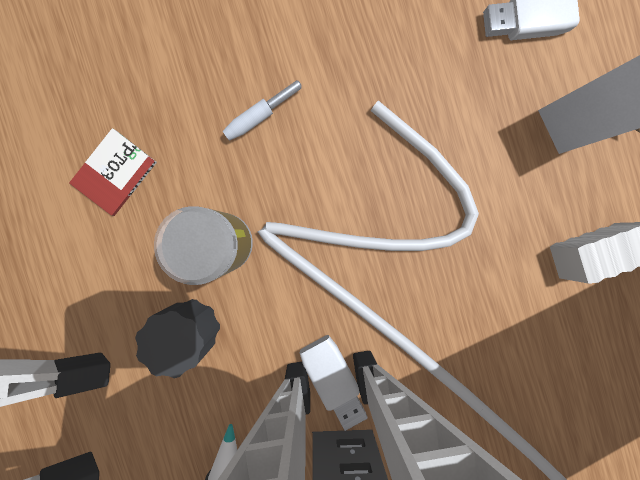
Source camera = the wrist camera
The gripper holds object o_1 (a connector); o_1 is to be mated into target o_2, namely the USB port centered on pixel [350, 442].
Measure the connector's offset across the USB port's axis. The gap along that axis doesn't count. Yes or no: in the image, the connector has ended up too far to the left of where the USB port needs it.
No
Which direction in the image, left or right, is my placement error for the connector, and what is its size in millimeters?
Right, 2.4 mm
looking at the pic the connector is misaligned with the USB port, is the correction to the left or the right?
to the left
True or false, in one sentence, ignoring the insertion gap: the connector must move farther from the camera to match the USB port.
False, it must not move farther from the camera.
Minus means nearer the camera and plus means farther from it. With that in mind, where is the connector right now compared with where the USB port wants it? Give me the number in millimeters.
+4.6 mm
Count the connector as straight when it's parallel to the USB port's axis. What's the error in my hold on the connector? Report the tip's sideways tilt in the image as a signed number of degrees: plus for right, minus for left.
27°
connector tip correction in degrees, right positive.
-27
